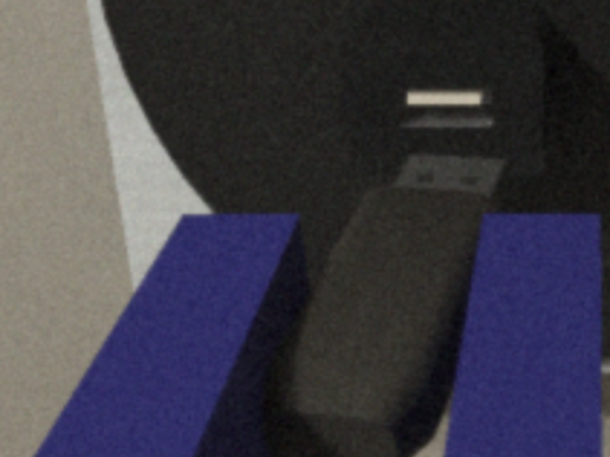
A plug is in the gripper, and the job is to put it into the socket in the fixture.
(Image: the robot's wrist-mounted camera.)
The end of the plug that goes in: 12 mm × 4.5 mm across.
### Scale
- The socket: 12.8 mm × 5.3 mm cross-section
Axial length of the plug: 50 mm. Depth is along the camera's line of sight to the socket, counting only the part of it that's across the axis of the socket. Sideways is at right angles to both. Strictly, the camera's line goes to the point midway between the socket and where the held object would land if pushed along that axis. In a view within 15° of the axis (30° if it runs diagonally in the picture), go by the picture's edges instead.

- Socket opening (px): [443, 107]
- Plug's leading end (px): [459, 172]
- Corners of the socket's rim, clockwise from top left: [394, 87], [491, 87], [492, 126], [396, 126]
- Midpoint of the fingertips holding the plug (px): [400, 273]
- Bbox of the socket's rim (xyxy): [394, 87, 492, 126]
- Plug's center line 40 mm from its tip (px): [362, 377]
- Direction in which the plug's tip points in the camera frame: [0.15, -0.59, 0.79]
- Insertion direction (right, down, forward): [0.00, -0.40, 0.91]
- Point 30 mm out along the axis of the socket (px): [413, 173]
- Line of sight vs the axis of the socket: 15.6°
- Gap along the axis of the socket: 15.8 mm
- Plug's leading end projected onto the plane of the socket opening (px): [471, 137]
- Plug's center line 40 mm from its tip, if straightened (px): [417, 298]
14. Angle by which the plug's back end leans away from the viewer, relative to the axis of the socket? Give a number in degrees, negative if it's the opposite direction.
15.3
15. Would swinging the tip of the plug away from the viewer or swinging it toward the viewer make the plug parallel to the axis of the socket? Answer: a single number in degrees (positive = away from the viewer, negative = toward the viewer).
15.3
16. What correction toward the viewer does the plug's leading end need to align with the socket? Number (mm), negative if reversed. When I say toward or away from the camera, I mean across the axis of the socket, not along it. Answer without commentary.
2.4
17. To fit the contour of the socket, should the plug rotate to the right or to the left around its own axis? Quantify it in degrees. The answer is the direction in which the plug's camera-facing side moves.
0.0°
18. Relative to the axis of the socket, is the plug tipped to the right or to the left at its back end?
Left
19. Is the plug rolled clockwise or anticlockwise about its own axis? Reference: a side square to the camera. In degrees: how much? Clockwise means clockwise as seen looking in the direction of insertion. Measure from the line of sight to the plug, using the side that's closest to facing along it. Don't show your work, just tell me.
Anticlockwise, 26.2°
